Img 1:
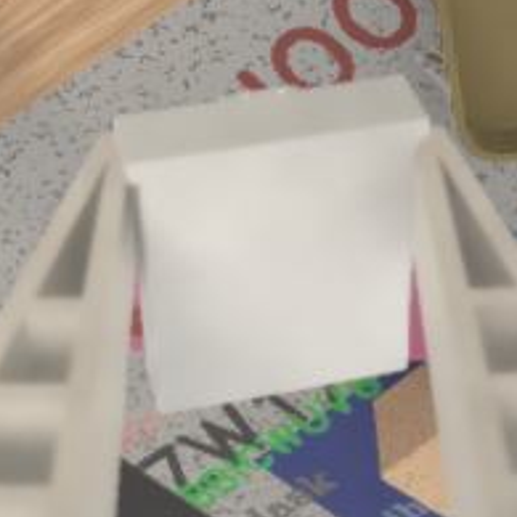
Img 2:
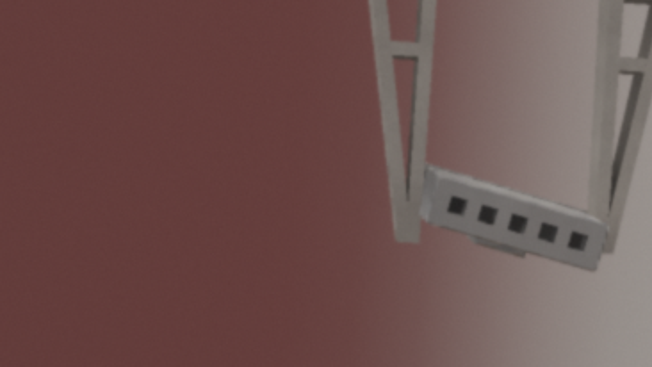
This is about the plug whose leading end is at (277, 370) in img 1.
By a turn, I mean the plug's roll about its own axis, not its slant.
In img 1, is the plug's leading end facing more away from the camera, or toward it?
Away

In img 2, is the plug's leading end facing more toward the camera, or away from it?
Toward

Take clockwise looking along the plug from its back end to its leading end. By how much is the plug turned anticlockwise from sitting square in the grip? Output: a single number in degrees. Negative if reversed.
13

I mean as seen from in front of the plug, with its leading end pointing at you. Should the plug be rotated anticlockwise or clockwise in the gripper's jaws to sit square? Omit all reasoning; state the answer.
Anticlockwise
